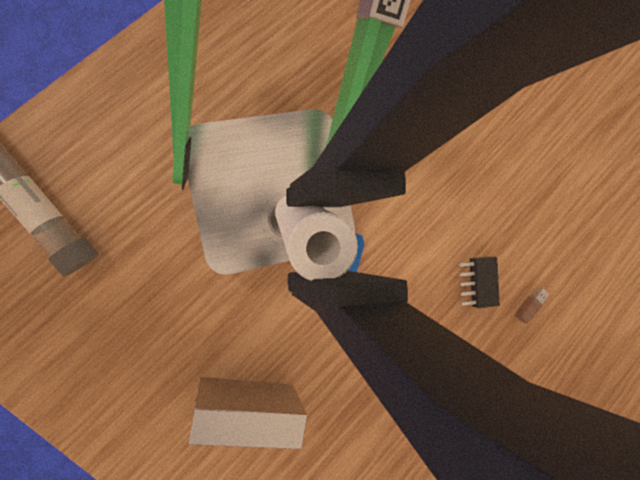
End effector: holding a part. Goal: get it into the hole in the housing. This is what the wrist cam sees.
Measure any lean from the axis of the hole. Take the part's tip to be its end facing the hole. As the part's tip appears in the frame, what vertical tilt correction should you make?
Tip tilted down

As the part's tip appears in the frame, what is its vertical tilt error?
Tip tilted up

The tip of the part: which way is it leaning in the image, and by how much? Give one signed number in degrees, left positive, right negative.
-6°

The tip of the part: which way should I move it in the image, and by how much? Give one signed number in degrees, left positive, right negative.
6°

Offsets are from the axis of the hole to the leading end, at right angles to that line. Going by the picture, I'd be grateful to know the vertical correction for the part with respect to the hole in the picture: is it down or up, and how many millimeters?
Down, 2.6 mm

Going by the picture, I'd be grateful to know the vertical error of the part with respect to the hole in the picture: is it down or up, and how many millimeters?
Up, 2.6 mm
